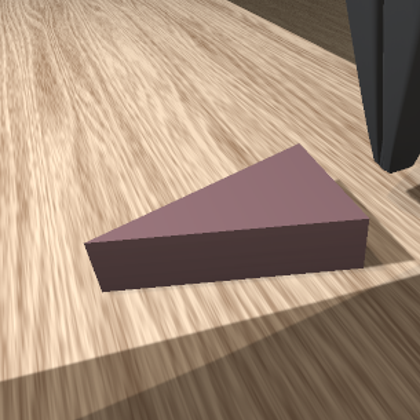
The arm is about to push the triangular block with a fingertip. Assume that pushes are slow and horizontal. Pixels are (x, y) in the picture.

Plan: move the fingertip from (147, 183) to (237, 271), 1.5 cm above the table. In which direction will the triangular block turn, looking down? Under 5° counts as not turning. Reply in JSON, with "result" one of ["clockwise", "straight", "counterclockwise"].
{"result": "counterclockwise"}
